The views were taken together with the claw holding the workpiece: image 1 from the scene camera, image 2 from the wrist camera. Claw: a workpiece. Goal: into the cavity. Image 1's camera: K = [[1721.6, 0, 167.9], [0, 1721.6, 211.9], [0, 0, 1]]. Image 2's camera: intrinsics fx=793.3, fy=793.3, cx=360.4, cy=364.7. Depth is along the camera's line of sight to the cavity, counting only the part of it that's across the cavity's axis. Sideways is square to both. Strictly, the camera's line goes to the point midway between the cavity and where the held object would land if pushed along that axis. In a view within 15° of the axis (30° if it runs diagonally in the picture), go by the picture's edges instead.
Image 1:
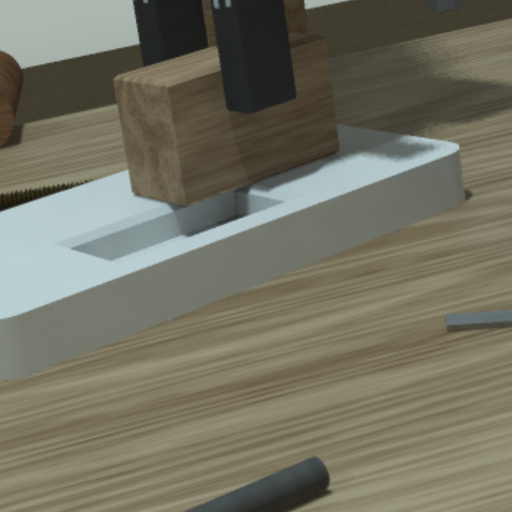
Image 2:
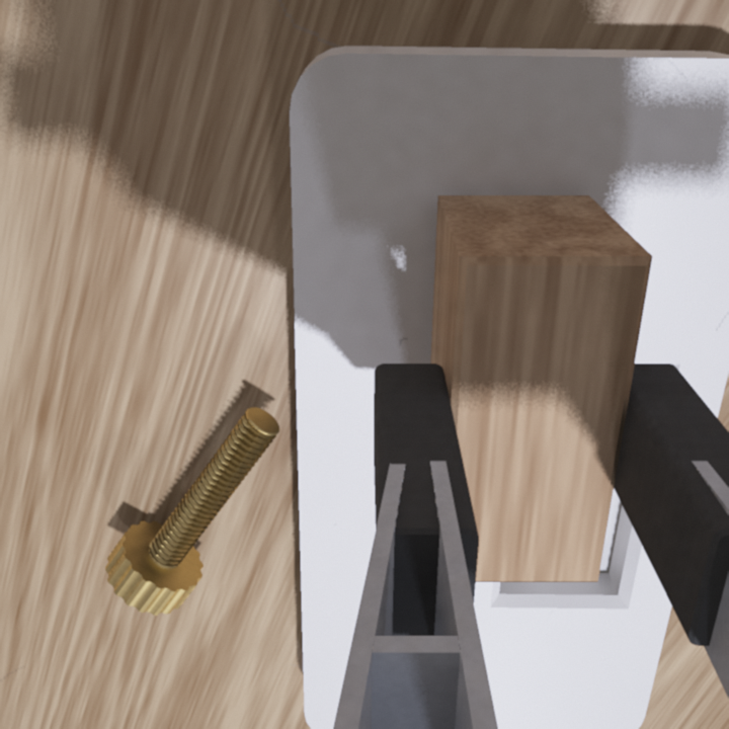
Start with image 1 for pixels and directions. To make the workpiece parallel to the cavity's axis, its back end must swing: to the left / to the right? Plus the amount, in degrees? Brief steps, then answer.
Leading end at (237, 174)
10 mm back along its center line: (232, 139)
If it were straight, that would be at (232, 139)
The difference has a component of 0.0 px to the left
At about 3.67 px/mm, that's 0.0 / 3.67 = 0.0 mm
Its back end leans asin(0.0 / 10) = 0° that way
So: 0°
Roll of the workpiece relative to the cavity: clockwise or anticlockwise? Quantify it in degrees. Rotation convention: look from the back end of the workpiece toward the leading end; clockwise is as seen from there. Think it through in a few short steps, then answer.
Across its leading end, its midline runs from (162, 200) to (308, 148)
Matched to the cavity, that would run from (161, 200) to (309, 149)
So it's rolled about 1° anticlockwise
So: Anticlockwise, 1°
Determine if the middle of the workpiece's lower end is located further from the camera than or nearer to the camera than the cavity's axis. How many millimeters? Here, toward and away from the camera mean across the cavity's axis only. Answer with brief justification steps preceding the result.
Image 1: leading end at (237, 174), cavity at (179, 219)
Image 2: leading end at (500, 342), cavity at (577, 495)
Let g be the gap along the axis, d the offset away from image 1's camera, and s the offset to the right in image 1
s ≈ 17.0 mm
In image 1 it looks 9.7 mm out along the axis: 0.96 g + 0.28 d - 0.01 s = 9.7
In image 2 it looks -29.9 mm out along the axis: 0.62 g - 0.68 d - 0.39 s = -29.9
Solving: g = 0.2 mm, d = 34.4 mm
So: Further, 34.4 mm
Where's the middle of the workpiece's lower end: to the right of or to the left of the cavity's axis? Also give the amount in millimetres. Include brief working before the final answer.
Leading end at (237, 174), cavity at (179, 219)
Gap along the axis ≈ 0.2 mm
Pushed straight in, it lands at (237, 174)
Its miss has a component of 64.1 px to the right
Scale that way ≈ 3.77 px/mm
Offset = 64.1 / 3.77 = 17.0 mm
So: Right, 17.0 mm
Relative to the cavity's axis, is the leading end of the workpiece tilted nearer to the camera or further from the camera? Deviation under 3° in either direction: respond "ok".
ok
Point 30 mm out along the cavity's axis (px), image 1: (161, 105)
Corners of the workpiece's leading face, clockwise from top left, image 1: (137, 195), (282, 144), (335, 153), (187, 206)
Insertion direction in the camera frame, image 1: [0.15, 0.95, 0.28]
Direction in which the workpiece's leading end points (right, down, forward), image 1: [0.15, 0.95, 0.28]
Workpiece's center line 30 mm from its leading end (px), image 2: (532, 426)
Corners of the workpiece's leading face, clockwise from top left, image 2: (442, 199), (581, 199), (548, 463), (430, 463)
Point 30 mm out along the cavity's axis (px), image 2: (622, 602)
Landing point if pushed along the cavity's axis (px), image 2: (499, 341)
